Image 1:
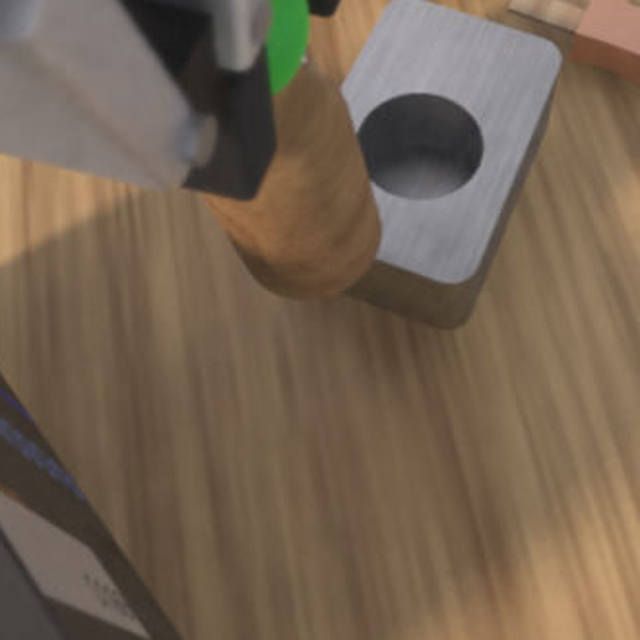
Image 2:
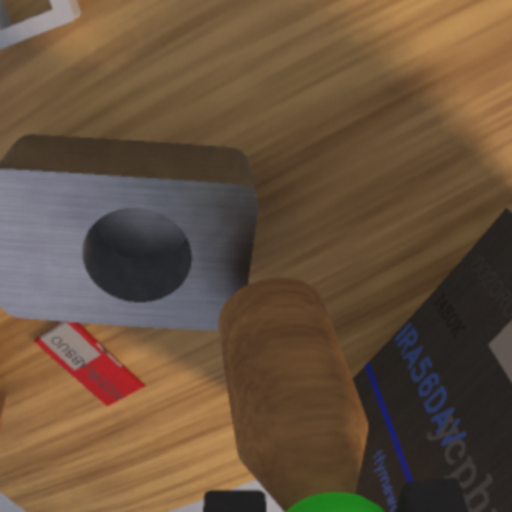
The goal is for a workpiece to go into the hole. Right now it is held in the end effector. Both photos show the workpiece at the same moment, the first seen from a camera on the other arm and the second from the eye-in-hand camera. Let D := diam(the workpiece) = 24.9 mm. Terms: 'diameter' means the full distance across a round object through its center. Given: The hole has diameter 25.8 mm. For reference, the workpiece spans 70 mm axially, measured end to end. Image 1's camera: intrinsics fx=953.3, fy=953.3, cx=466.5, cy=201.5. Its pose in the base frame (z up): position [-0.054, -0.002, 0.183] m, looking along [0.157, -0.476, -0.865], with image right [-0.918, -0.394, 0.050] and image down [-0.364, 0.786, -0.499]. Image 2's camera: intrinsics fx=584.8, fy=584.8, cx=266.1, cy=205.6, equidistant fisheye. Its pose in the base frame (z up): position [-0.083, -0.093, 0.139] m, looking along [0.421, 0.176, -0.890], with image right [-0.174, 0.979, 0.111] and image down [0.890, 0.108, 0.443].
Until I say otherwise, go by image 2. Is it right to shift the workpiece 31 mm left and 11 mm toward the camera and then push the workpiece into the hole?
No. Tilt the workpiece's rear end 3.2° left and 5.3° toward the camera, pivoting on its leading end. Then make that move, and slide it straight in.
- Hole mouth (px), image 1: (419, 144)
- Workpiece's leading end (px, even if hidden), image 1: (312, 235)
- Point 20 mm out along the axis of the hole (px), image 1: (420, 84)
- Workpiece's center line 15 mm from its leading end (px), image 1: (294, 195)
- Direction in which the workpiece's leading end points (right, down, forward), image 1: [0.05, 0.47, 0.88]
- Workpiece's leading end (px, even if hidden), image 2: (272, 318)
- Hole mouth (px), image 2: (136, 257)
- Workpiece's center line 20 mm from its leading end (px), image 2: (288, 384)
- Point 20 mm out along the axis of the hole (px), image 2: (129, 308)
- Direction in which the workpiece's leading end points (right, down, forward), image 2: [-0.16, -0.52, 0.84]
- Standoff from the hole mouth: 11 mm
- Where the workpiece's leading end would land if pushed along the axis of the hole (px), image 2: (266, 292)
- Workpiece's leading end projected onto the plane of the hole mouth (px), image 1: (317, 262)
